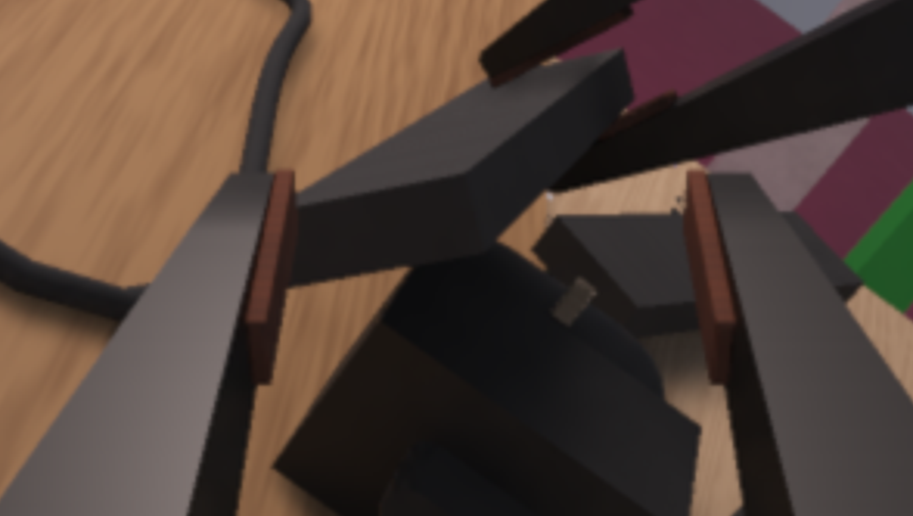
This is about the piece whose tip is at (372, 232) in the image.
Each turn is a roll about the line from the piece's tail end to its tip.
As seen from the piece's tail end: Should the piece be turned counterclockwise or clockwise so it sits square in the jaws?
Clockwise
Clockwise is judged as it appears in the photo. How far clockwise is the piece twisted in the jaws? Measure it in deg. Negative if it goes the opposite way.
15
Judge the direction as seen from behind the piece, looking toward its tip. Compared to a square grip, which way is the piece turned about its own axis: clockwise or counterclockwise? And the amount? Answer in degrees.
15° counterclockwise
